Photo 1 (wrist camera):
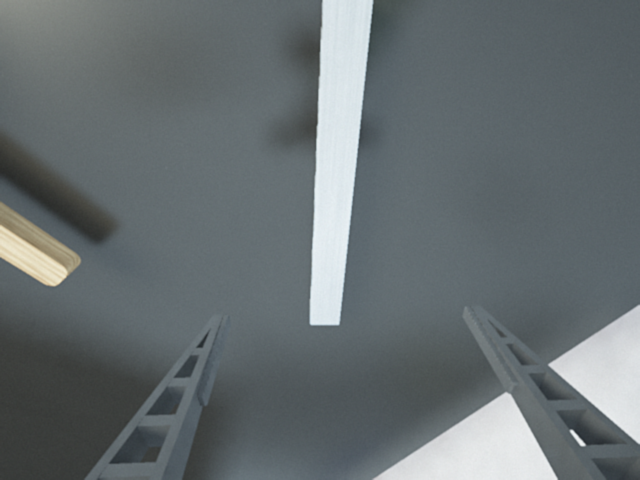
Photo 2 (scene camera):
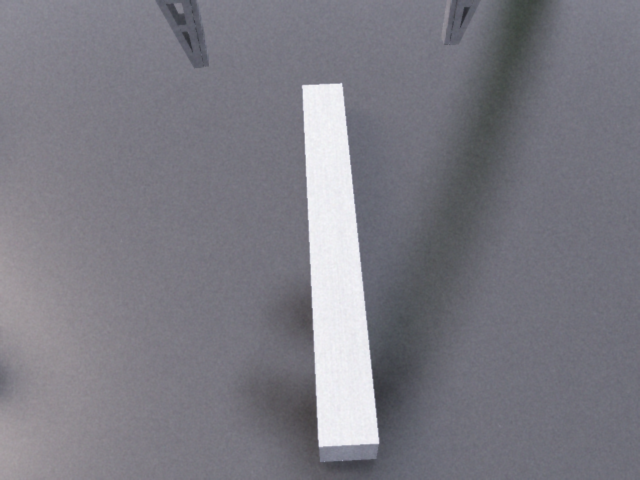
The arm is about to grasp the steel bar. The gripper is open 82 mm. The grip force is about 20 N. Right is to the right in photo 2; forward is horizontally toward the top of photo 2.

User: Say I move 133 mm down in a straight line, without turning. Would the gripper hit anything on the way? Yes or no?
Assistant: Yes
